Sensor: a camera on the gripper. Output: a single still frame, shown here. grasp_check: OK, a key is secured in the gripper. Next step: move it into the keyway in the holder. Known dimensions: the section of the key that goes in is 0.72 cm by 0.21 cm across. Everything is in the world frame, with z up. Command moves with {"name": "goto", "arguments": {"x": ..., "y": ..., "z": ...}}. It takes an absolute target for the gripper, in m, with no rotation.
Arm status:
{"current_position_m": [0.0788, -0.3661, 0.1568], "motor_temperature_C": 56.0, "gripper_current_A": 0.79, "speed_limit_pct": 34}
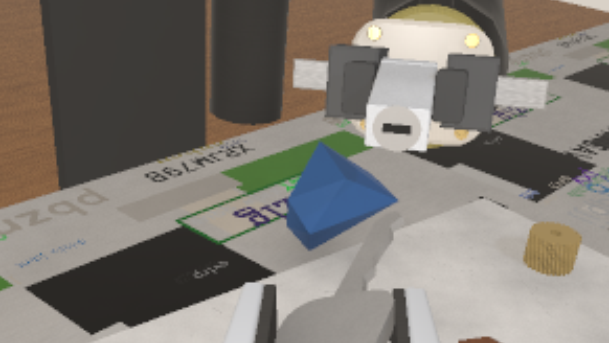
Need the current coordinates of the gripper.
[0.0788, -0.3661, 0.1568]

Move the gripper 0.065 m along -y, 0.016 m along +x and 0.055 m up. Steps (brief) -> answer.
Now at [0.0788, -0.3661, 0.1568]
Move by [0.0160, -0.0650, 0.0550]
x: 0.0788 + 0.0160 = 0.0948
y: -0.3661 - 0.0650 = -0.4311
z: 0.1568 + 0.0550 = 0.2118
Final answer: {"name": "goto", "arguments": {"x": 0.0948, "y": -0.4311, "z": 0.2118}}

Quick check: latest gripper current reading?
0.79 A
